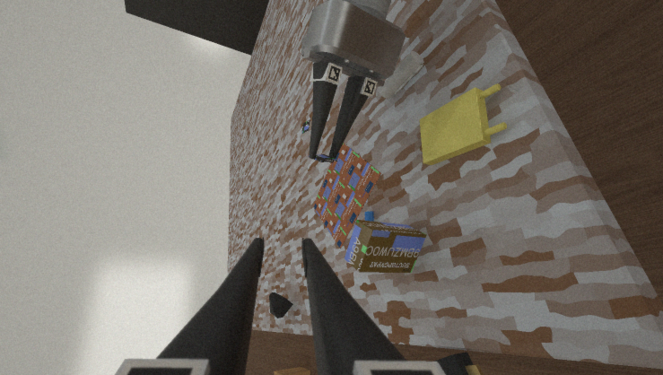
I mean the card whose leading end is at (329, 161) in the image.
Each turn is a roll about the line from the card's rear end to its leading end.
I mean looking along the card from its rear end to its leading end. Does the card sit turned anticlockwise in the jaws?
No
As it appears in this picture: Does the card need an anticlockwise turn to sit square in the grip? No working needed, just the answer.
No
